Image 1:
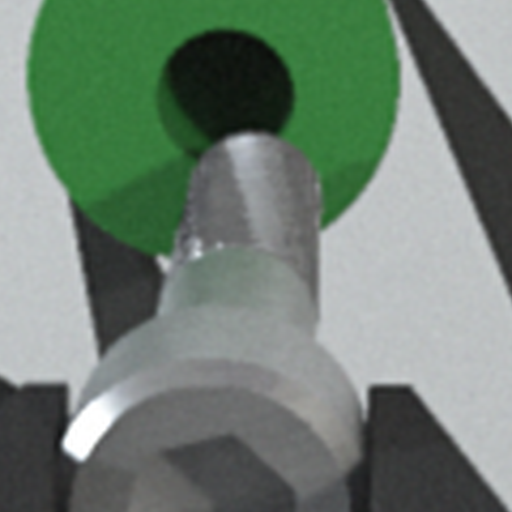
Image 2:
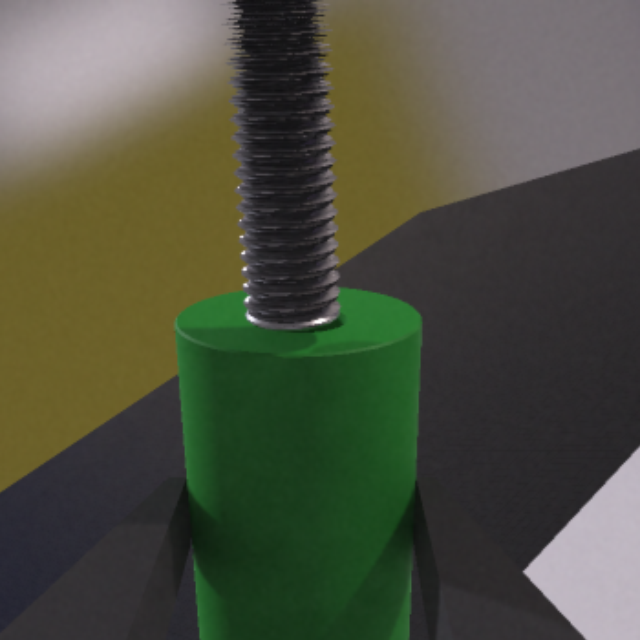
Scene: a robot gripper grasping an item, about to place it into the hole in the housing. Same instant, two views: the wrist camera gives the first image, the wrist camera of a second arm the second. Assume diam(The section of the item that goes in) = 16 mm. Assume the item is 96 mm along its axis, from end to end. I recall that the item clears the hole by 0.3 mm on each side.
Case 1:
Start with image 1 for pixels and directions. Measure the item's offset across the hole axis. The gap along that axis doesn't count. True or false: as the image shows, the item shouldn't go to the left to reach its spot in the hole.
False
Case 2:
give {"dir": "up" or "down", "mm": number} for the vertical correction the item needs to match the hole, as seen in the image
{"dir": "up", "mm": 11}
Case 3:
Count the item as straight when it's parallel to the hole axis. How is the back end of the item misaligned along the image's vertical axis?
Tilted down
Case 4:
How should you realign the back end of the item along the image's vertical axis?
Tilt it up
